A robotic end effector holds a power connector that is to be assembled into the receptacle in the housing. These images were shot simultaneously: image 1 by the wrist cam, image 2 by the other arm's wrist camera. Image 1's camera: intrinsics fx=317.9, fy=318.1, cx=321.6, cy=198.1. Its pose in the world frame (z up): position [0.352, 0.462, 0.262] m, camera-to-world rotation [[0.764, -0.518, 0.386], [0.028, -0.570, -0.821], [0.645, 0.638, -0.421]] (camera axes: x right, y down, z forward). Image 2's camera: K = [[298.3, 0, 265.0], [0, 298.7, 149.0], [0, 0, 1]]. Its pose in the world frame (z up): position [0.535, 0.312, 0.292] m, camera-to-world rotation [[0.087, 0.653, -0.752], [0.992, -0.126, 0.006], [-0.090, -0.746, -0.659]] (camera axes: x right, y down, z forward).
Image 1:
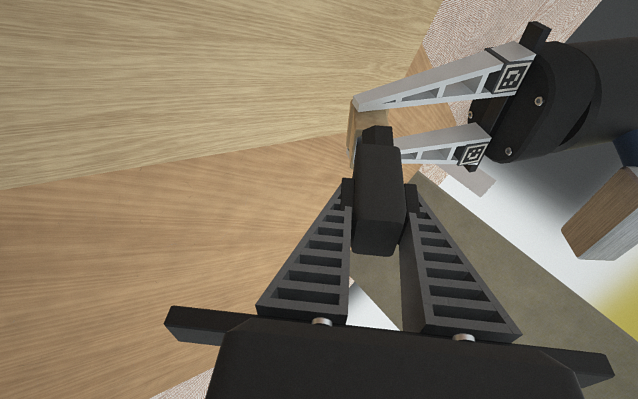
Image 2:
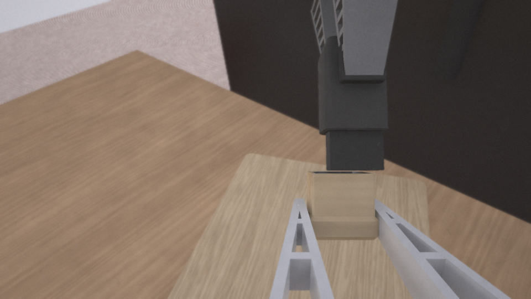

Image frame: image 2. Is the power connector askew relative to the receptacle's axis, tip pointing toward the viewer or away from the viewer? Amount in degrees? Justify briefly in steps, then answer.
If it were straight, the power connector would be seen about 87° from end-on
It's seen about 91° from end-on
Its rear end leans 91 - 87 = 4° away from the viewer, so its tip points toward the viewer
Answer: 4° toward

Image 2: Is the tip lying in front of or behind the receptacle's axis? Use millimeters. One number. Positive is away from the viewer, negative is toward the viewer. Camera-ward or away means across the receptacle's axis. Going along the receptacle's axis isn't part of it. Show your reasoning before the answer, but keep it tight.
Image 2: tip at (352, 170), receptacle at (338, 172)
Image 1: tip at (374, 144), receptacle at (368, 151)
Let g be the gap along the axis, d the offset away from image 2's camera, and s the offset to the right in image 2
s ≈ 5.8 mm
In image 2 it looks 1.0 mm out along the axis: 1.0 g + 0.06 d = 1.0
In image 1 it looks 2.9 mm across the axis (right is positive): -0.88 d + 0.47 s = 2.9
Solving: g = 1.0 mm, d = -0.2 mm
Answer: -0.2

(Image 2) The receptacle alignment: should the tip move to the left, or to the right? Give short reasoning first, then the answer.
Tip at (352, 170), receptacle at (338, 172)
Gap along the axis ≈ 1.0 mm
Pushed straight in, it lands at (352, 172)
Its miss has a component of 13.8 px to the right
Scale that way ≈ 2.36 px/mm
Offset = 13.8 / 2.36 = 5.8 mm
Answer: Left

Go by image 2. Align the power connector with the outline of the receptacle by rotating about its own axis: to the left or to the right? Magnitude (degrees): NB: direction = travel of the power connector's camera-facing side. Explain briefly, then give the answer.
Across its tip, its midline runs from (326, 170) to (378, 170)
Matched to the receptacle, that would run from (326, 170) to (378, 170)
So it's rolled about 0°
Answer: 0°
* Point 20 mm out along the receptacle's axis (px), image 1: (371, 179)
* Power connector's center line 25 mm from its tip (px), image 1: (374, 179)
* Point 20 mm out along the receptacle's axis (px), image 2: (338, 127)
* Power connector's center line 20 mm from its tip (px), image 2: (351, 125)
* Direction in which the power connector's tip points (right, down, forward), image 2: [0.00, 1.00, -0.08]
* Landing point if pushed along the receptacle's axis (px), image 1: (374, 142)

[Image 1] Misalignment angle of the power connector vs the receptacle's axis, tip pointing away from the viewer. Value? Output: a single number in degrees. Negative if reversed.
1

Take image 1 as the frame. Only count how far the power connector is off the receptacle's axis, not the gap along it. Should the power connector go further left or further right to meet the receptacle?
left

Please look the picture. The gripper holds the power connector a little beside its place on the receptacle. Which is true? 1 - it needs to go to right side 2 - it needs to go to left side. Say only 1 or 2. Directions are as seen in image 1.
2
